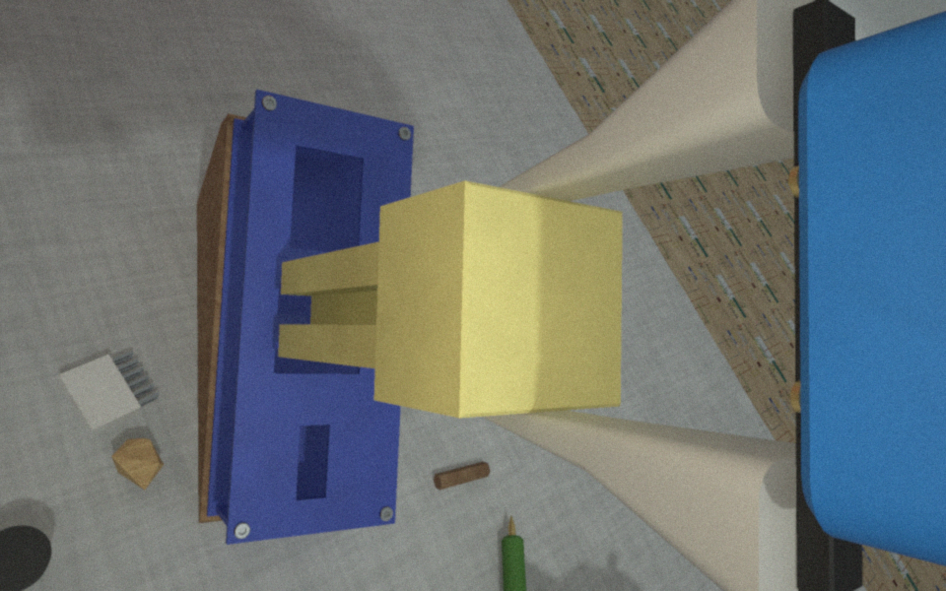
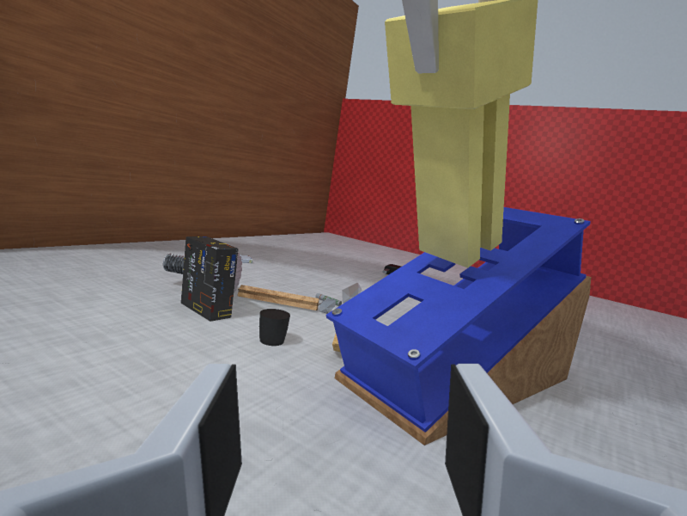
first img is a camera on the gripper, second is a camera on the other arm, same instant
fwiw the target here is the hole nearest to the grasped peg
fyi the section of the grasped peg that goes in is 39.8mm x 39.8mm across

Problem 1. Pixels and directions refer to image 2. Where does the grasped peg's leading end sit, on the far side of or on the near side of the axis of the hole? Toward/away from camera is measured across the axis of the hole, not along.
Far side
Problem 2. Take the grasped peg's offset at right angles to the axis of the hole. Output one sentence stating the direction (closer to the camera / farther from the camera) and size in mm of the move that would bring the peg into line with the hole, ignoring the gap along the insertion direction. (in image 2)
Move it 8 mm closer to the camera.
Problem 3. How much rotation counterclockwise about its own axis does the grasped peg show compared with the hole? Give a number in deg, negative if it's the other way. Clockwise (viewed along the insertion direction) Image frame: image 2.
1
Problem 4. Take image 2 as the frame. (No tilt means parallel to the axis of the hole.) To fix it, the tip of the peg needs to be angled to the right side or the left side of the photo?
It needs to be angled to the right side.
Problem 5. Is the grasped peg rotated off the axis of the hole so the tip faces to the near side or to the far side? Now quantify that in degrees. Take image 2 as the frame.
3° to the far side
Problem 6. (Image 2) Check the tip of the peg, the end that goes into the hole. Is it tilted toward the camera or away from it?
Away from it
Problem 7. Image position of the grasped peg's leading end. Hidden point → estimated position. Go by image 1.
[324, 311]
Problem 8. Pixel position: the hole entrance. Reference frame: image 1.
[320, 329]
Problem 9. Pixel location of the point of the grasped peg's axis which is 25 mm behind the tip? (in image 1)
[349, 310]
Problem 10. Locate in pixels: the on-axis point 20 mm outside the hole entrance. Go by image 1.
[335, 330]
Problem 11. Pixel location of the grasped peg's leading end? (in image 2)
[460, 246]
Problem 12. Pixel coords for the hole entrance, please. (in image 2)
[457, 267]
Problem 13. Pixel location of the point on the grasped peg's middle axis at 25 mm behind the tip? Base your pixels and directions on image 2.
[459, 214]
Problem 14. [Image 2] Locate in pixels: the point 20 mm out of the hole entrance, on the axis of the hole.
[455, 241]
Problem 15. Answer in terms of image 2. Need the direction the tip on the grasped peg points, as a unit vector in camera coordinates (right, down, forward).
[0.14, 0.85, 0.51]
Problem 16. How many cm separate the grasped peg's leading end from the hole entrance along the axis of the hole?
1.2 cm
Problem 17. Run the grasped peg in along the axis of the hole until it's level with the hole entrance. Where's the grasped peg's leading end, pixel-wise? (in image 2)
[461, 261]
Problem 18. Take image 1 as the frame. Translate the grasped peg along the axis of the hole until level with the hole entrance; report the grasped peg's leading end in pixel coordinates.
[315, 311]
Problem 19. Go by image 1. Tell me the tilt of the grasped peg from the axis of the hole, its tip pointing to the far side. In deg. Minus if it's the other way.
-5
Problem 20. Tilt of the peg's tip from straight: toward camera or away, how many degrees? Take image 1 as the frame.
Toward, 5°
